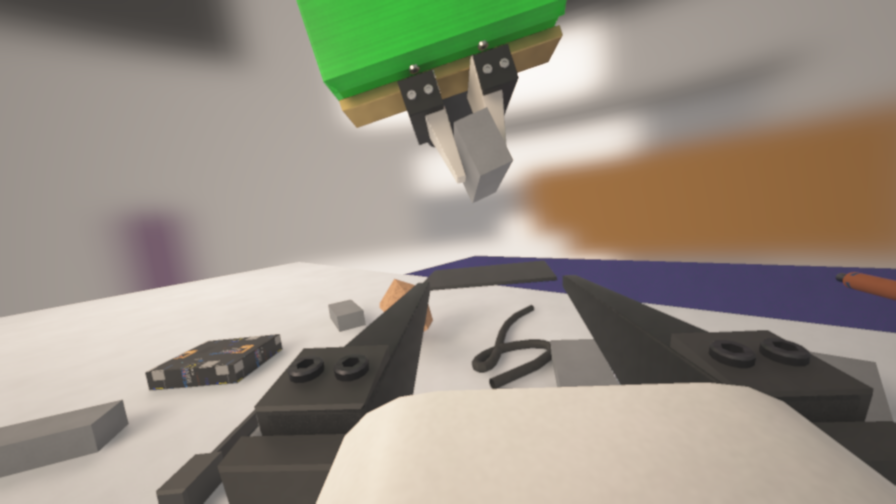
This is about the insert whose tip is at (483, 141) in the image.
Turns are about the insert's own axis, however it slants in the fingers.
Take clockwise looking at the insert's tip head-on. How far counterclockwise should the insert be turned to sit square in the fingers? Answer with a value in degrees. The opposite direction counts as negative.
-7.1
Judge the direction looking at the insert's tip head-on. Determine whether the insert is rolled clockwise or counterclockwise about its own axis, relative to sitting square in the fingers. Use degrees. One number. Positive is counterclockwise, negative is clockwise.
7.1
